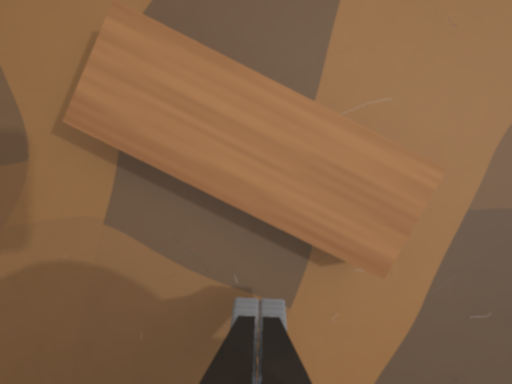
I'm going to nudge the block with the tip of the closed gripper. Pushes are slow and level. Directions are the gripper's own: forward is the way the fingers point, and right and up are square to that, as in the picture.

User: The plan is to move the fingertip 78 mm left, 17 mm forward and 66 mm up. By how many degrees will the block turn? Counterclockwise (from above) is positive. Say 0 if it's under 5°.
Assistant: 0

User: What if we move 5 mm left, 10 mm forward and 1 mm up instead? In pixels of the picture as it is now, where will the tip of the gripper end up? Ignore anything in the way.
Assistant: (246, 282)

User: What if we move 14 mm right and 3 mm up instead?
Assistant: (305, 301)

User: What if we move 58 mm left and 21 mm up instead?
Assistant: (64, 242)

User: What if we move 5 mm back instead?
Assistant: (258, 318)
